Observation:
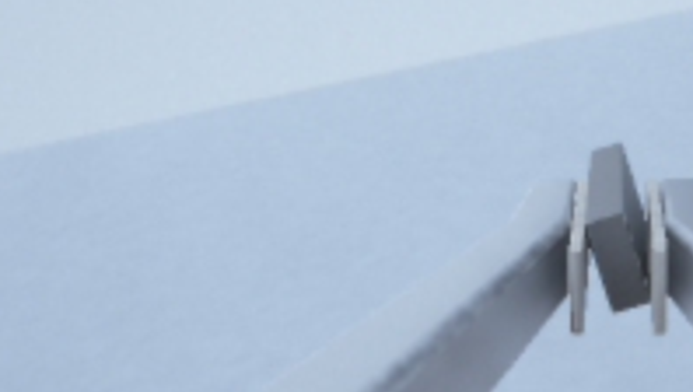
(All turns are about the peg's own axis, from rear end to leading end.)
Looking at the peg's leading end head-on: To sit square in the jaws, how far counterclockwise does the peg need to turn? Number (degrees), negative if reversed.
+17
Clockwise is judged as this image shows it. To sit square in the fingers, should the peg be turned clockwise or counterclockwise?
clockwise
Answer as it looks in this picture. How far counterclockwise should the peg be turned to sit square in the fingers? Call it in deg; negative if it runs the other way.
-17
